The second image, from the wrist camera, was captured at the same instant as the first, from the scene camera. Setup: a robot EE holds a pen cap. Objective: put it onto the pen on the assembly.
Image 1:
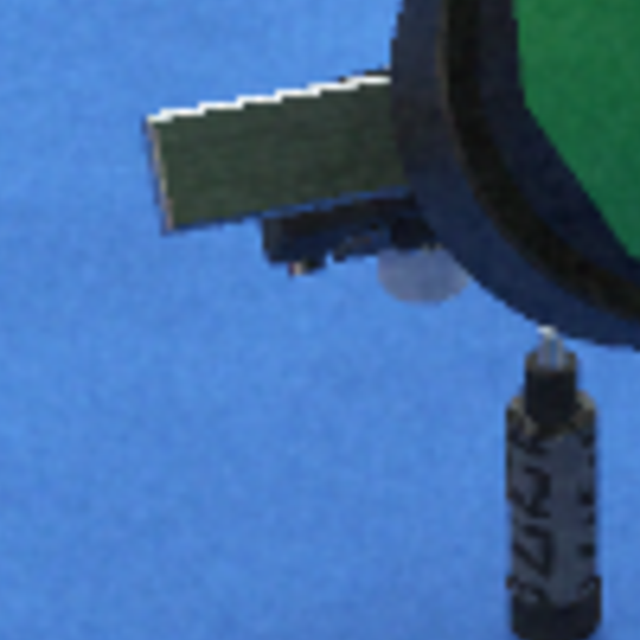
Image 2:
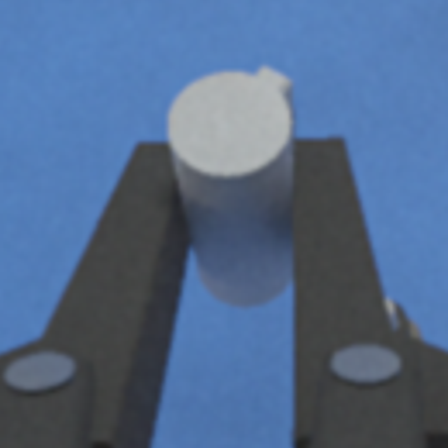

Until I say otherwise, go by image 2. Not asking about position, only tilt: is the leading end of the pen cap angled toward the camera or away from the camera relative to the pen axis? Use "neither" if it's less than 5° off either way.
neither
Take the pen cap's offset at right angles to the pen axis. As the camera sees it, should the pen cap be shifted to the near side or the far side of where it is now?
the near side
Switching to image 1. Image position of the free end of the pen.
[550, 329]
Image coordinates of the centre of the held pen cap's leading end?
[424, 280]
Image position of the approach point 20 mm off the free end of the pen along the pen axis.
[549, 200]
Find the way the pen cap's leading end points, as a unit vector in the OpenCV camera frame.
[-0.02, 0.86, 0.50]
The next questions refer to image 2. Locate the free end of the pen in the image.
[383, 306]
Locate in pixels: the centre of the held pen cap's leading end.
[246, 263]
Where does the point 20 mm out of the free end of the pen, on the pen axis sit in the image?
[391, 229]
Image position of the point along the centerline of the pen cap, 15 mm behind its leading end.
[238, 199]
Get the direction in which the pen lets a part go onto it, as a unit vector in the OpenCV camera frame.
[0.02, 0.53, 0.85]
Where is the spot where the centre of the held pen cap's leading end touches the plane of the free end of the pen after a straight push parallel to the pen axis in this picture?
[251, 300]
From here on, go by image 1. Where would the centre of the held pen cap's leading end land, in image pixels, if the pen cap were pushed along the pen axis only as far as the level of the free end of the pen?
[426, 347]
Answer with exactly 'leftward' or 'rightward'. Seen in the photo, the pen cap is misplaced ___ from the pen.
leftward
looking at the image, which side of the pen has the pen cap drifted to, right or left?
left
